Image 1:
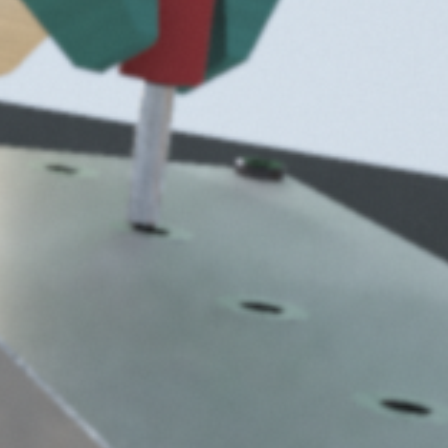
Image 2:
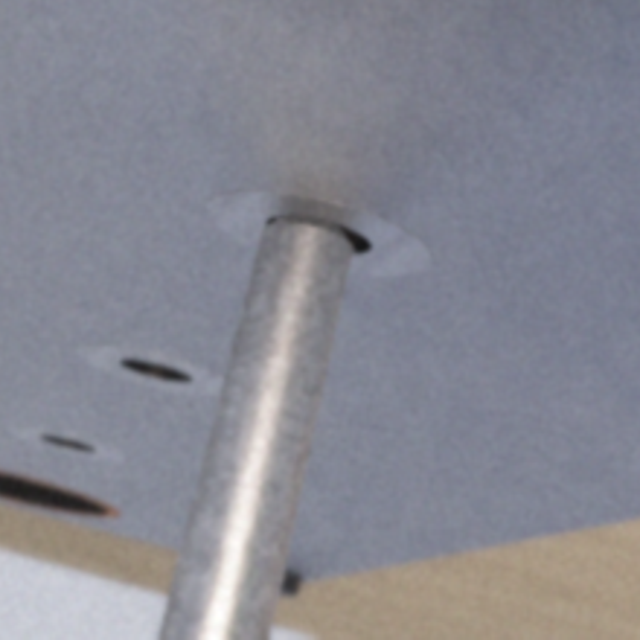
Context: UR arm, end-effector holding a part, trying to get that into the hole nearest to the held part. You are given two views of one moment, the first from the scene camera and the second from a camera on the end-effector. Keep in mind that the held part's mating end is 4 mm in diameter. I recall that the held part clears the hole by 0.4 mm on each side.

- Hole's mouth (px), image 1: (150, 230)
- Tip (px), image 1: (141, 225)
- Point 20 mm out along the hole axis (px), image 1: (171, 68)
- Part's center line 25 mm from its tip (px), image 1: (167, 22)
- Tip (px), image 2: (310, 226)
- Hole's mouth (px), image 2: (319, 234)
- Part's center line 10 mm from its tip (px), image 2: (248, 490)
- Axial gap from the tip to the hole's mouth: 0.2 mm
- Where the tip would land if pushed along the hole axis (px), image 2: (312, 221)
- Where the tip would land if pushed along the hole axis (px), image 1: (141, 227)

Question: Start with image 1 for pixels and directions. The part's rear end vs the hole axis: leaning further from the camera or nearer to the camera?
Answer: Further

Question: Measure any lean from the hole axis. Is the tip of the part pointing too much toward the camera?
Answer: Yes

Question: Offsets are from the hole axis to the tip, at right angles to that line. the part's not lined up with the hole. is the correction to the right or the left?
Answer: to the right

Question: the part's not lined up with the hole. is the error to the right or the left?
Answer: to the left

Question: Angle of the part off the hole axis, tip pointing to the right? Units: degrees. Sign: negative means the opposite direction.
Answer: -0.1

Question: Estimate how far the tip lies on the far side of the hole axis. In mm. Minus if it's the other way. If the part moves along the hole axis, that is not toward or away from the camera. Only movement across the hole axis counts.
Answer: 1.1

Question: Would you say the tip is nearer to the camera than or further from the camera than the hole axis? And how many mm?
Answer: Further, 1.1 mm

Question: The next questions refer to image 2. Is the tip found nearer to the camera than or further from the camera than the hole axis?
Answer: Nearer

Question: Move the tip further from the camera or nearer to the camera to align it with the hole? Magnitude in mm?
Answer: Further, 1.6 mm
